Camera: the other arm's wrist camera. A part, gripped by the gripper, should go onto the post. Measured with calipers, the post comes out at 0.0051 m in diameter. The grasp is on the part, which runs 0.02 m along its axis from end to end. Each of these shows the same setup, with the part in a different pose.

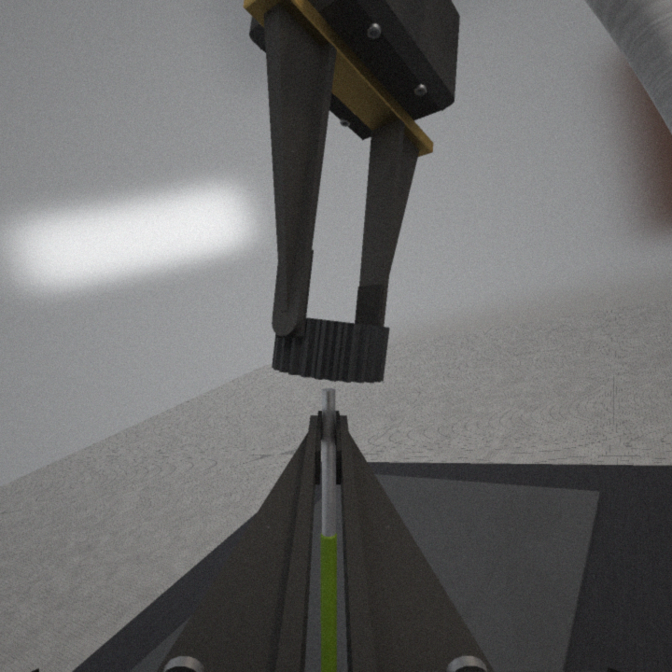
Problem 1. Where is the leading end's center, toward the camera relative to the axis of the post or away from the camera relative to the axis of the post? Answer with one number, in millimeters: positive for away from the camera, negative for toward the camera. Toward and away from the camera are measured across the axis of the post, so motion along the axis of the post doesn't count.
0.1
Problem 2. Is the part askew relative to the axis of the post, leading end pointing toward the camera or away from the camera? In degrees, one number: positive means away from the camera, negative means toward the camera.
-2

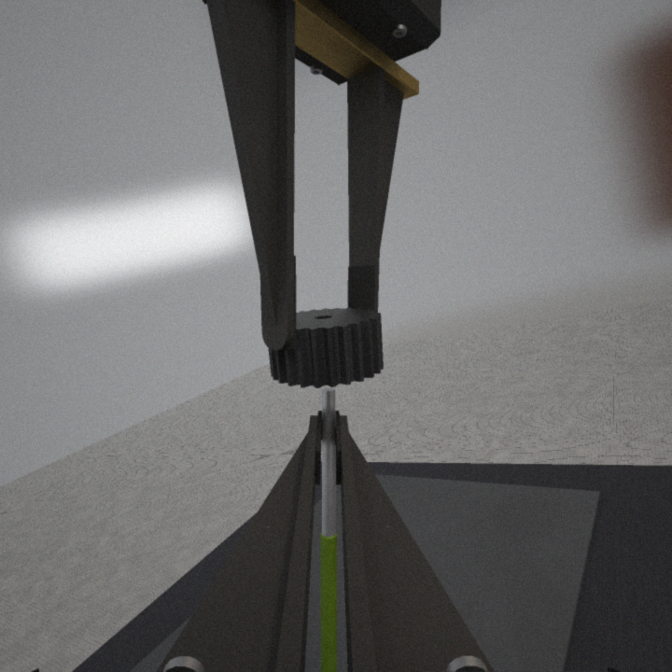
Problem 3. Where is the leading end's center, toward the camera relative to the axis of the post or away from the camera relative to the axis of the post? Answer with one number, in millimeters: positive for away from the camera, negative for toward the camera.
-0.4
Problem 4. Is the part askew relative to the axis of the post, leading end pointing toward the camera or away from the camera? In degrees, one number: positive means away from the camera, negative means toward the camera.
8

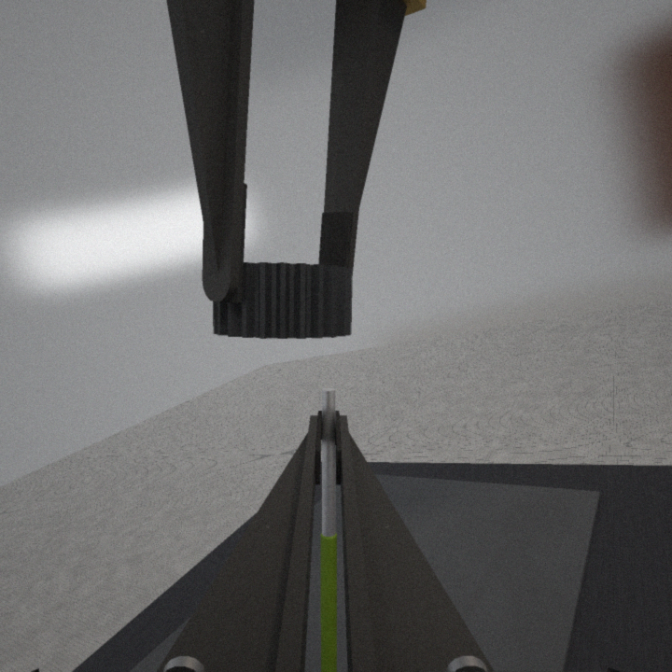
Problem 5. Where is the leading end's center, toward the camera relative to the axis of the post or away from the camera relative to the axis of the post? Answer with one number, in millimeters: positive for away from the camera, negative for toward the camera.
-26.7
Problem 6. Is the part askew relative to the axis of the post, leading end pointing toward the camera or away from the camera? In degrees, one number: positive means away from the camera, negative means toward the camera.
0

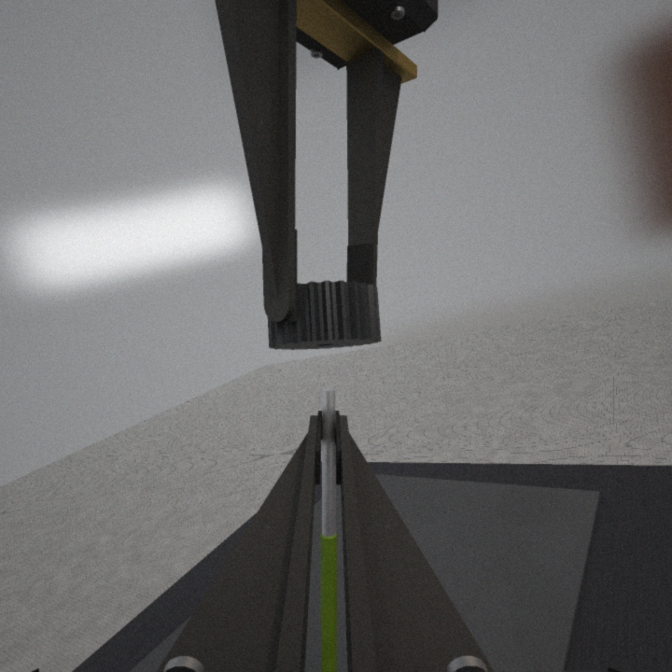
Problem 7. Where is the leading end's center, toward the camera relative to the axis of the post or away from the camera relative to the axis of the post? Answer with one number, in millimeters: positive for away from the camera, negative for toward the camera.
0.7
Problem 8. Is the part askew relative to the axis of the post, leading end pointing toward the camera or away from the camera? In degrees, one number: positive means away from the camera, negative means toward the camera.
-10

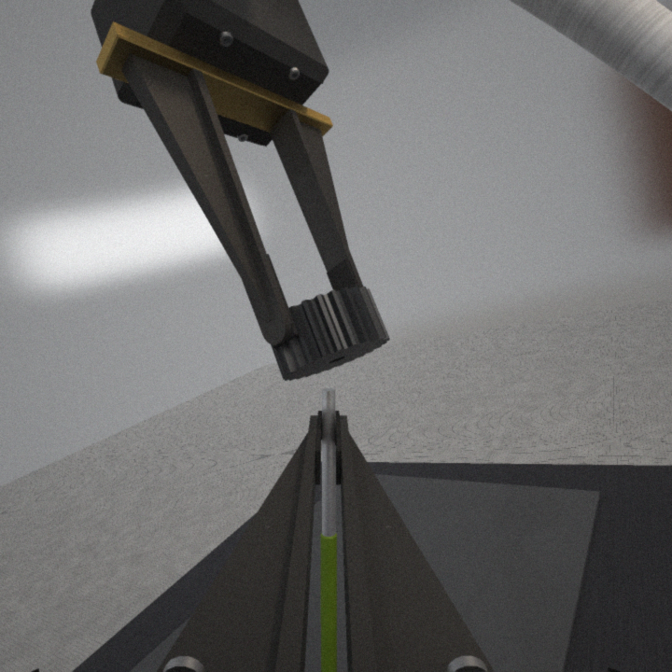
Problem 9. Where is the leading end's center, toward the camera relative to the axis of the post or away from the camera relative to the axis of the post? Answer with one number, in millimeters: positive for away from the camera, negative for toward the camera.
-2.4
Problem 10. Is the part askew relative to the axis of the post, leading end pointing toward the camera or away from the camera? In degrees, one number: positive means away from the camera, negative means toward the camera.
-16

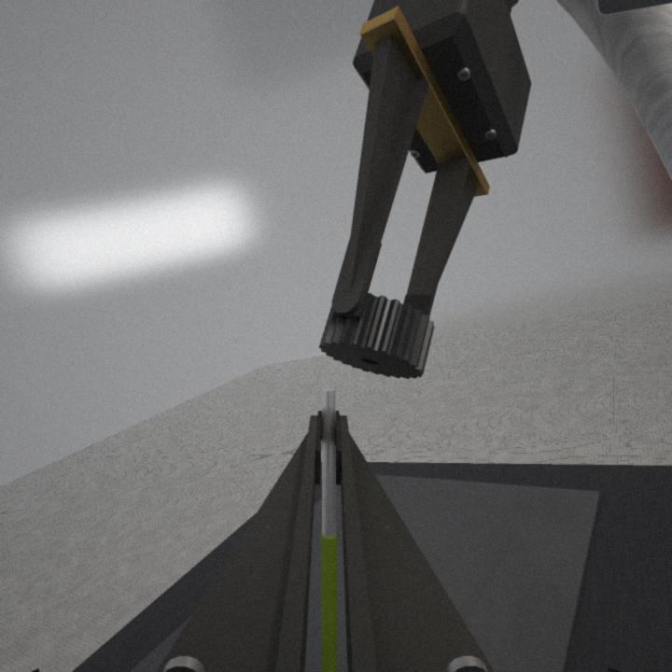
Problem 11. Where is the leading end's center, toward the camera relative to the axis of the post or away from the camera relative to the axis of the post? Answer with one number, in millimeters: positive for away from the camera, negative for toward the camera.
7.9
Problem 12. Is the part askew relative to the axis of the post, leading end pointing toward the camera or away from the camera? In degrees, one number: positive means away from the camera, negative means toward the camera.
-21

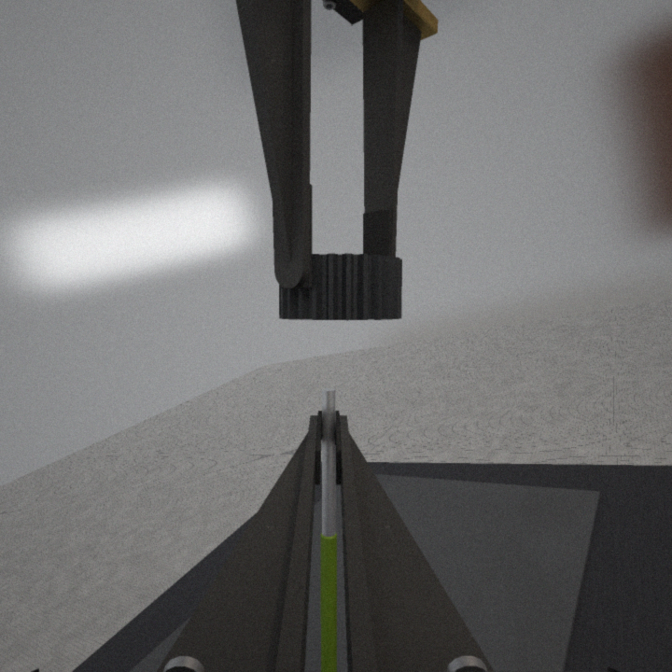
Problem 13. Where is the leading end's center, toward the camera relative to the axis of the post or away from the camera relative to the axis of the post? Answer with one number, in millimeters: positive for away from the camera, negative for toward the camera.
-11.4
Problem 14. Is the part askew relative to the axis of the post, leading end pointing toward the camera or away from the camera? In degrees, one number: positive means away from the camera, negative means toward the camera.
0
